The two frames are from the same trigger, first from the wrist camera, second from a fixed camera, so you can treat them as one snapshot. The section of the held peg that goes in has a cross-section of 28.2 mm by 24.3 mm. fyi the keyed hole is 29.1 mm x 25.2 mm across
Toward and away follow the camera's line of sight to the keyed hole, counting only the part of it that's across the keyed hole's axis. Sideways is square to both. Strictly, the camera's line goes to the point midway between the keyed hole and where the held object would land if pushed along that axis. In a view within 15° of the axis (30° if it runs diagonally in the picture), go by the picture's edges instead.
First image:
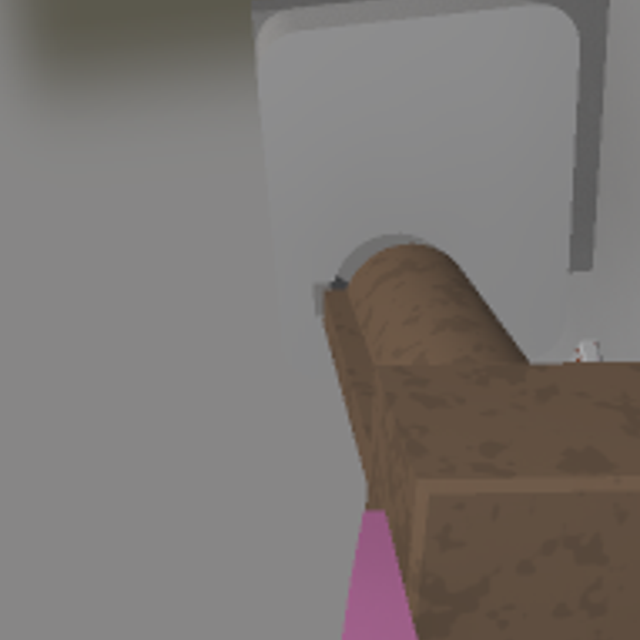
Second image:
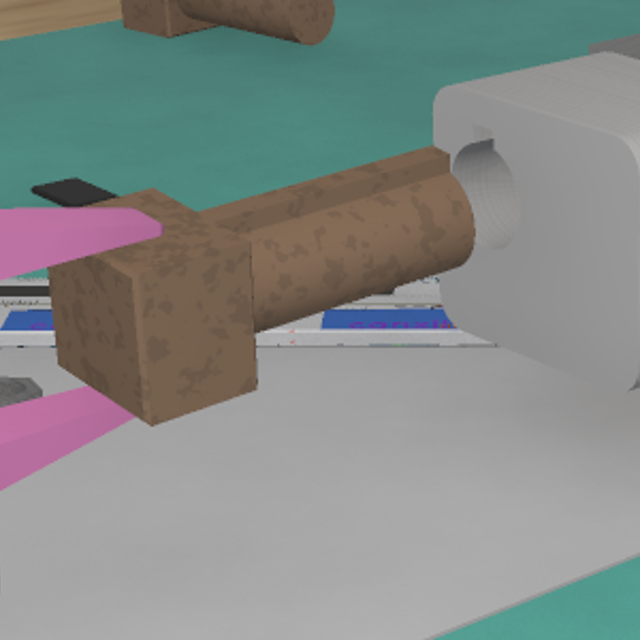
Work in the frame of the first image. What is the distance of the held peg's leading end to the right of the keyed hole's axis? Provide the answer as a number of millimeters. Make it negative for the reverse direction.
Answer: 2
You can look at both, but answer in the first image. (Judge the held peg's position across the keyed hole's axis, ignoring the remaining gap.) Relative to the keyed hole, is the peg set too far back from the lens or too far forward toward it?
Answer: Too far forward toward the lens, 3 mm.
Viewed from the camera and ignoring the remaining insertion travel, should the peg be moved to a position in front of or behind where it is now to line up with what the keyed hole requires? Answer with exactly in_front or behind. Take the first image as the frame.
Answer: behind
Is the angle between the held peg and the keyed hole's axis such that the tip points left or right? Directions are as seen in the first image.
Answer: left
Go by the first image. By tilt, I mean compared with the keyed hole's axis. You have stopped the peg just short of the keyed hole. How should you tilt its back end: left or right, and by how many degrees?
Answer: Left, 2°
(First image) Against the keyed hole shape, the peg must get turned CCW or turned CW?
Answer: CCW
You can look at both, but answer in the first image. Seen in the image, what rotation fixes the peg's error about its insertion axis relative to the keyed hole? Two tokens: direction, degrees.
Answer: anticlockwise 6
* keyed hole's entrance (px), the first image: (393, 292)
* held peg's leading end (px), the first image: (406, 305)
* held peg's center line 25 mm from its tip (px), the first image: (433, 357)
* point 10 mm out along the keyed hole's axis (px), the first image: (399, 309)
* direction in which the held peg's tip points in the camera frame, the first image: [-0.03, -0.45, 0.89]
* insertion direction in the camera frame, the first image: [0.00, -0.46, 0.89]
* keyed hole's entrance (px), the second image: (485, 196)
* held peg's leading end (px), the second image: (441, 216)
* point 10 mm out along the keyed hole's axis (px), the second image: (452, 205)
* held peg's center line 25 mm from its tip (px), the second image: (355, 242)
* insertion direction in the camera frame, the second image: [0.70, -0.36, 0.62]
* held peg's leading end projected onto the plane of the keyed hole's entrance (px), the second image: (494, 202)
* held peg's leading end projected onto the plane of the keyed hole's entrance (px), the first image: (395, 276)
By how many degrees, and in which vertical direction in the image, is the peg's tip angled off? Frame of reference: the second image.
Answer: 2° up
